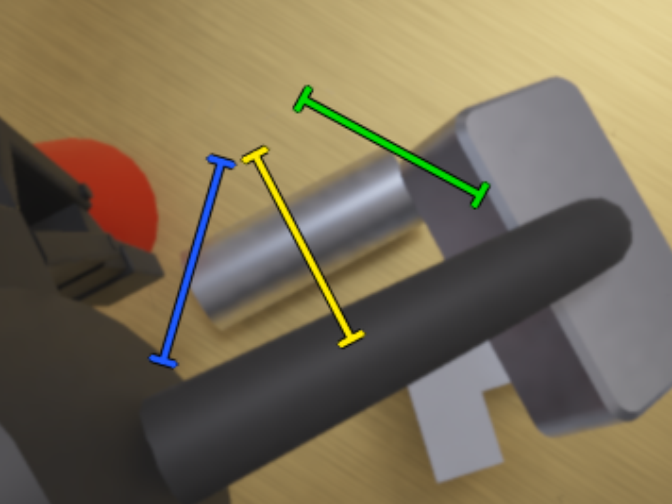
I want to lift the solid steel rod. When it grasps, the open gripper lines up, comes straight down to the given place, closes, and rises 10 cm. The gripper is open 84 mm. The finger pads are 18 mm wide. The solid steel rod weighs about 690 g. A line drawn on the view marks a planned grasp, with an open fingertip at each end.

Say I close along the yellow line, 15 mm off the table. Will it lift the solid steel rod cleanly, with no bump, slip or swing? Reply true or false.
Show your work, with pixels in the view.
Open fingertips: (255, 154) and (351, 339)
Way in: clear.
The fingers overlap it by 20 mm from their tips.
Width at the pads: 34 mm
Once gripped, the pads press on it head-on.
Weight: about 690 g
Center of mass: (305, 236), 3 mm horizontally from the middle of where it's gripped
The pads can hold that.
Answer: true
